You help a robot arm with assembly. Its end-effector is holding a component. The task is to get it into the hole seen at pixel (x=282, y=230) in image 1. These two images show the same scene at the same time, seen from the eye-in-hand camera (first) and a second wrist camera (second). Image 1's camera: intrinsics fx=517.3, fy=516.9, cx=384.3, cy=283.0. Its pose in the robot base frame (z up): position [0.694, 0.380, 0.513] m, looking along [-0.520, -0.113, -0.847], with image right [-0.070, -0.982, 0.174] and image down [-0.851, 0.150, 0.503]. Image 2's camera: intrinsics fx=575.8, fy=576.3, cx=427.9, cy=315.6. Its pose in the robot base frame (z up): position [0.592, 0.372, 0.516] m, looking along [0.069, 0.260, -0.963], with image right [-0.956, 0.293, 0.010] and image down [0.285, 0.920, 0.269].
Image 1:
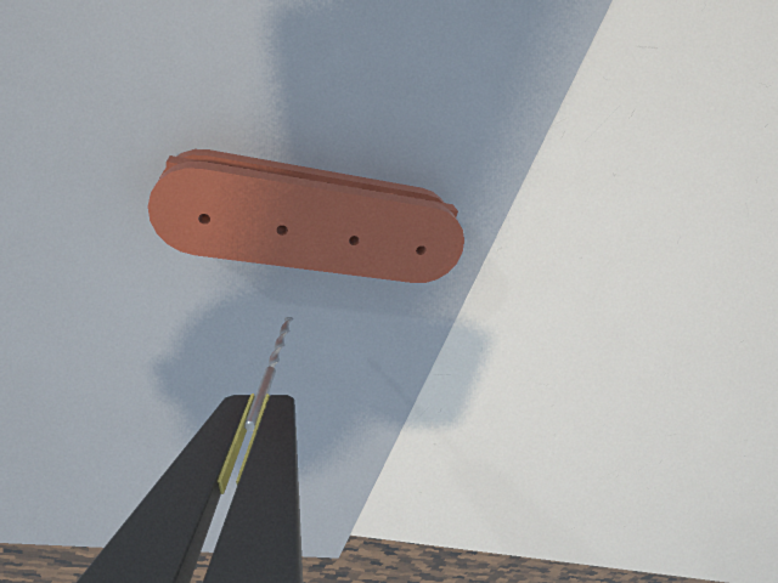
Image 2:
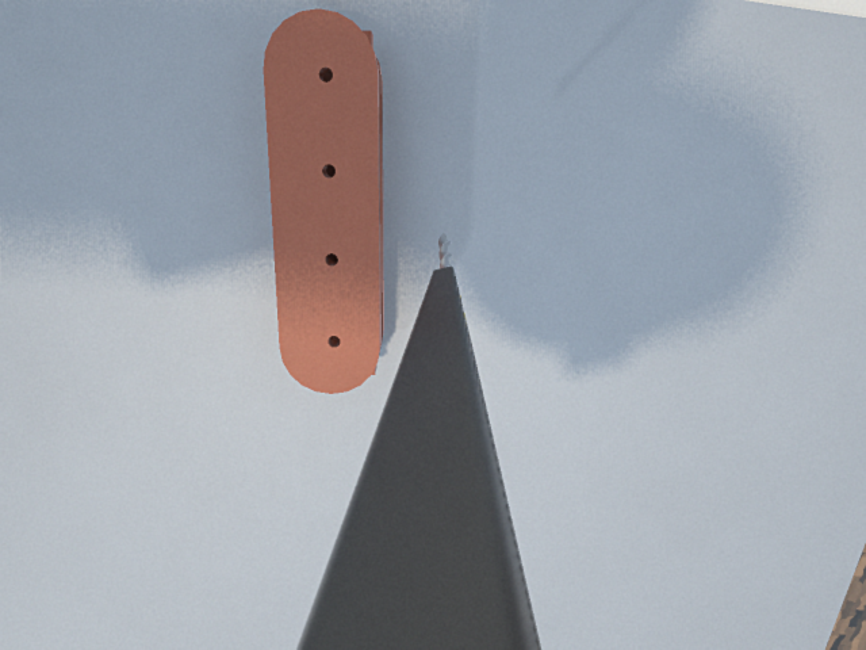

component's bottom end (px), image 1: (289, 318)
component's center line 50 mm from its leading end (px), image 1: (253, 418)
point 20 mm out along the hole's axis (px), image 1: (282, 258)
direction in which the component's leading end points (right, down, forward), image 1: [0.02, -0.46, 0.89]
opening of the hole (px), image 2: (331, 259)
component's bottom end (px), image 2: (444, 238)
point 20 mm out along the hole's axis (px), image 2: (319, 274)
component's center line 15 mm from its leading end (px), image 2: (445, 259)
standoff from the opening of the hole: 4.1 mm
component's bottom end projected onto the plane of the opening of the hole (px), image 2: (443, 236)
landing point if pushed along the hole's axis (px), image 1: (288, 312)

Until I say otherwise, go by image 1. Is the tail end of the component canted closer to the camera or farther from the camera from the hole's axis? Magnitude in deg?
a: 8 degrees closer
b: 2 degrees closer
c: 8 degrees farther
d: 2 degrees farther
b

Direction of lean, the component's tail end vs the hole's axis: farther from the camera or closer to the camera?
closer

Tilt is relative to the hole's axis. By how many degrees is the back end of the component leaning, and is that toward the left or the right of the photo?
12°, toward the left.

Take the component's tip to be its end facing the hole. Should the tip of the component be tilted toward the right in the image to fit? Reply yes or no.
no

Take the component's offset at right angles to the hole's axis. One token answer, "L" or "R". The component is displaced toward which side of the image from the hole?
R

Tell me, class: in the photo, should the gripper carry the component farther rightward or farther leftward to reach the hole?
It should carry it farther leftward.

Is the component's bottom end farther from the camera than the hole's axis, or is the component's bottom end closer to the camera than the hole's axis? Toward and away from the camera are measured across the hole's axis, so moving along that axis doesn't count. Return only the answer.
farther

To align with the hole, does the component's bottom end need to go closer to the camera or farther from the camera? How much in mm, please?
closer, 31.7 mm
